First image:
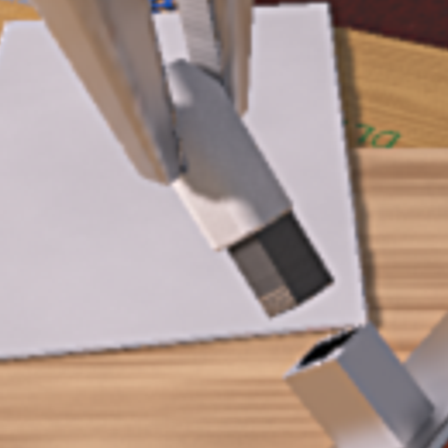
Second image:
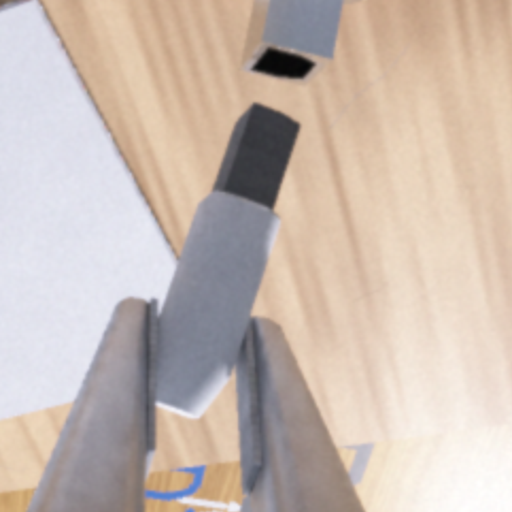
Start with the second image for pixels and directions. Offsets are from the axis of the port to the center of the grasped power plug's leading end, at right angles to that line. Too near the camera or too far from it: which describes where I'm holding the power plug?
Too near the camera.
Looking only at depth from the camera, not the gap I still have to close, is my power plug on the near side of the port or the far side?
It's on the near side.
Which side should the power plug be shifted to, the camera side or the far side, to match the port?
The far side, 1.3 mm.
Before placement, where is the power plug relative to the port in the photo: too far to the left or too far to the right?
It's too far to the left.
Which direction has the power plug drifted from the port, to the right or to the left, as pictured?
It has drifted to the left.
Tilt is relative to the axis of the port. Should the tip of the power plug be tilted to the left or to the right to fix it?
The tip should be tilted to the left.
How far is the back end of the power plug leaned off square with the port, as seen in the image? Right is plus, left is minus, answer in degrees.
-7°
